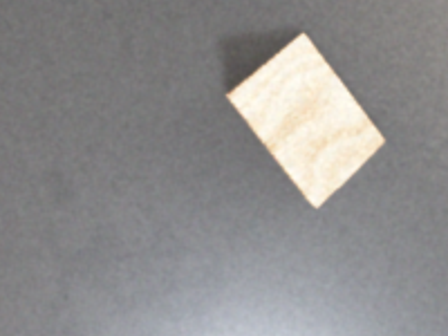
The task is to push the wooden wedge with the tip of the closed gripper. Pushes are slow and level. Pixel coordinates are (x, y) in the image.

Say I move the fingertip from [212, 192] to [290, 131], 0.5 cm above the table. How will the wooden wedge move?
It slides along with almost no turn.
